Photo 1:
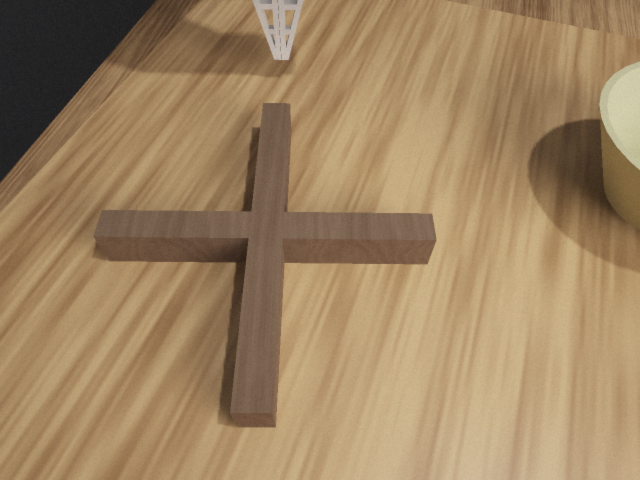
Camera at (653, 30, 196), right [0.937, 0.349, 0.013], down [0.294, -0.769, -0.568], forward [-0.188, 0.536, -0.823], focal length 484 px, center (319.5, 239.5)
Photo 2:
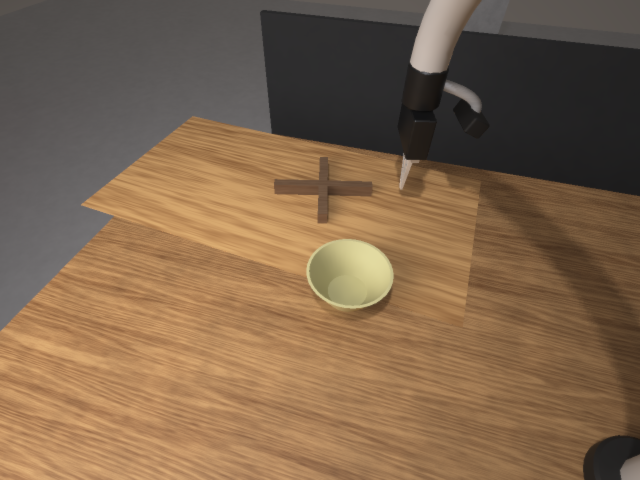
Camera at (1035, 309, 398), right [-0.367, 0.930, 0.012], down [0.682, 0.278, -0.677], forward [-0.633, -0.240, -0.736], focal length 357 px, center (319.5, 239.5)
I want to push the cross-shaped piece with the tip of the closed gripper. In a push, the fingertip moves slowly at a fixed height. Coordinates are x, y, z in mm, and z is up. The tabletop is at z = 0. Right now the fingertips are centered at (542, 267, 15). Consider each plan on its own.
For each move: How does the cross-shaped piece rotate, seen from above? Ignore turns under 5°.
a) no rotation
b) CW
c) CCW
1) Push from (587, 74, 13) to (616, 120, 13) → c
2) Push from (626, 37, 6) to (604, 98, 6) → a
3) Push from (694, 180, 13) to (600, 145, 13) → a
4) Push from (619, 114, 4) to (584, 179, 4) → c
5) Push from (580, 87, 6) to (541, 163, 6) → b
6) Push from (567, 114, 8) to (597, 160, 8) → a
